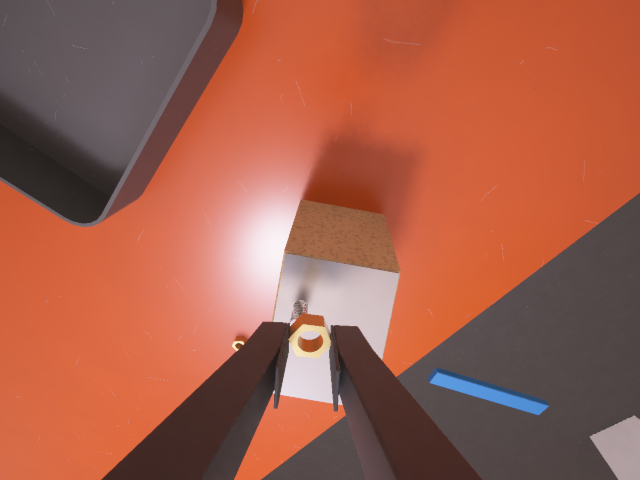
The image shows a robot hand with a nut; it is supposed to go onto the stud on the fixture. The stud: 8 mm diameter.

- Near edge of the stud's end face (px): (298, 318)
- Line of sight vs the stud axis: 21°
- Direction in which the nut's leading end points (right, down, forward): [-0.06, -0.34, 0.94]

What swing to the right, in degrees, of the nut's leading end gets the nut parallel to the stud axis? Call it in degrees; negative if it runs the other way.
+5
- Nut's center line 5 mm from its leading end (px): (310, 338)
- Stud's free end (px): (297, 327)

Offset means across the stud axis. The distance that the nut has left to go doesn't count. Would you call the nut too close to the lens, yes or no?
Yes

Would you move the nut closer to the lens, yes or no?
No
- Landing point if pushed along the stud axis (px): (311, 308)

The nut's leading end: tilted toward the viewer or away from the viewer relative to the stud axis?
Toward

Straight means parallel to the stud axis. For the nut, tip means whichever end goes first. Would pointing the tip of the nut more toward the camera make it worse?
Yes
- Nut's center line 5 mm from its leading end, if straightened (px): (309, 334)
